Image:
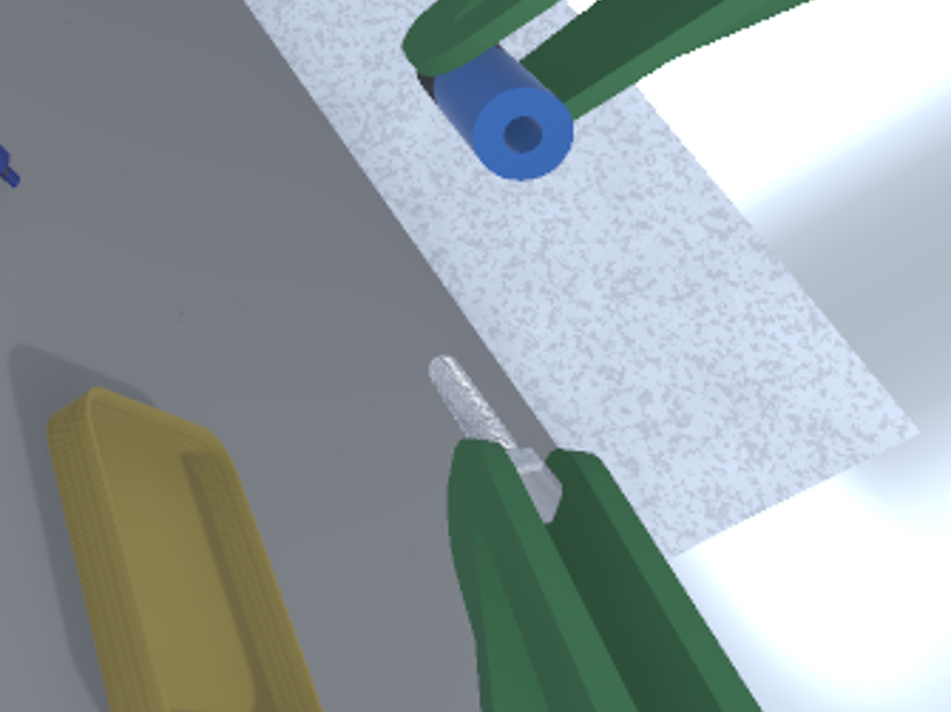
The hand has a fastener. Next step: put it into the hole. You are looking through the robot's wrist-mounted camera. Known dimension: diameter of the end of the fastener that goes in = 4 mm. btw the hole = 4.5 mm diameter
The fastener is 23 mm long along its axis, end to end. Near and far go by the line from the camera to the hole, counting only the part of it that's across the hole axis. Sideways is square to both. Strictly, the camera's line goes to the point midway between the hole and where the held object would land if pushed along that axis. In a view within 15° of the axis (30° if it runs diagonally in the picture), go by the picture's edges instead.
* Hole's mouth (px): (523, 134)
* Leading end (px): (443, 370)
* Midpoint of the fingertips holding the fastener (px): (509, 473)
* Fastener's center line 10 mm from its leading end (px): (476, 419)
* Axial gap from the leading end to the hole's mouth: 2.7 mm
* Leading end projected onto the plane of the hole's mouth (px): (436, 356)
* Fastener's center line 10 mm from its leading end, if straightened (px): (471, 427)
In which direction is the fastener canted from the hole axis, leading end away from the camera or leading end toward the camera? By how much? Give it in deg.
3° away
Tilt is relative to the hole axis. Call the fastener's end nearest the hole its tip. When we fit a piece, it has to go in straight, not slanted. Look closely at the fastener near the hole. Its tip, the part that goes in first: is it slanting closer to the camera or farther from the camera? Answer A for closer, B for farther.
B
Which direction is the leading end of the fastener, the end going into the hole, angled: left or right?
left
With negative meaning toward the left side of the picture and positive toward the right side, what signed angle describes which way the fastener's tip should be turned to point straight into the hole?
+6°
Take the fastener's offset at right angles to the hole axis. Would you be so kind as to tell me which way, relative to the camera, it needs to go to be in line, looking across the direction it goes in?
Toward the camera
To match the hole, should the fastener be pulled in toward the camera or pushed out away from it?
Pulled in
